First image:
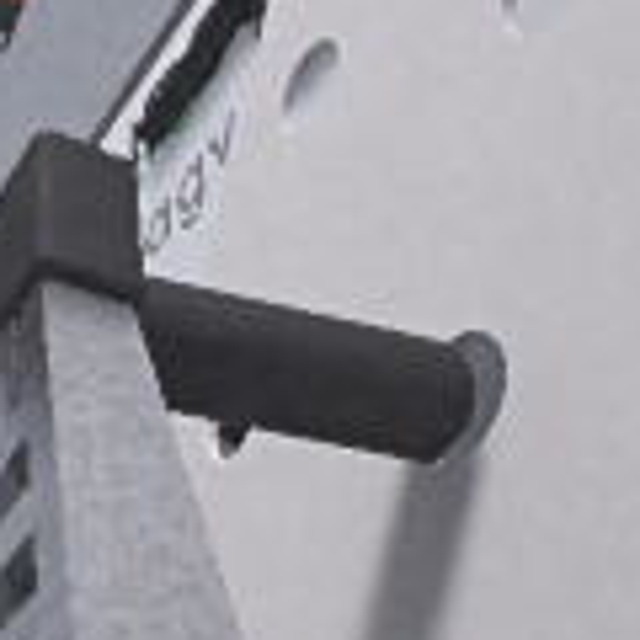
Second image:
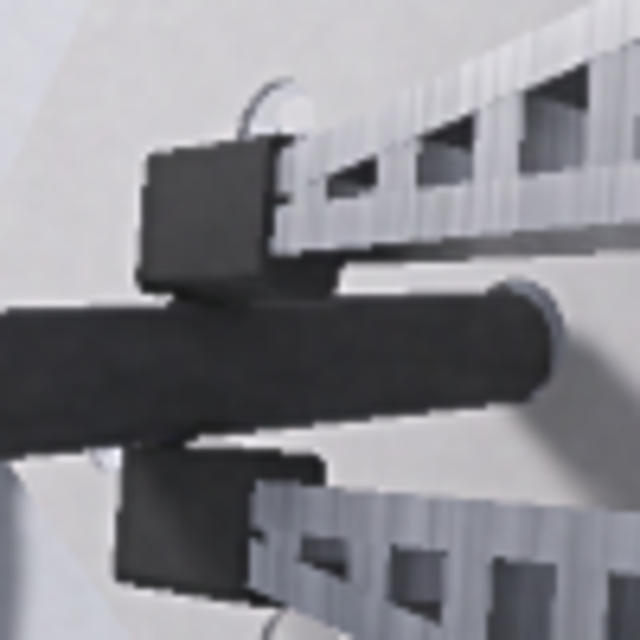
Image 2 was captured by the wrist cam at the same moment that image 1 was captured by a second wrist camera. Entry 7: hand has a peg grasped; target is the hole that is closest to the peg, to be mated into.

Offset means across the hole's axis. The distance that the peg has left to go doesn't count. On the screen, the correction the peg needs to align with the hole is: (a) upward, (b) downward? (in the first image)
(a) upward
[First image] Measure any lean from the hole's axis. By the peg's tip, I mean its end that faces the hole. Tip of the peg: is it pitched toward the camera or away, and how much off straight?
Toward, 6°
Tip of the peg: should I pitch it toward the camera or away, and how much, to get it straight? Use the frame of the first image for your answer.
Away, 6°
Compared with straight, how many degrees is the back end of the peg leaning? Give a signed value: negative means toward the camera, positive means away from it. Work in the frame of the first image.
+6°
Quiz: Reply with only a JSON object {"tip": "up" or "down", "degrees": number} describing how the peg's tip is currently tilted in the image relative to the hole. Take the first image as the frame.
{"tip": "up", "degrees": 7}
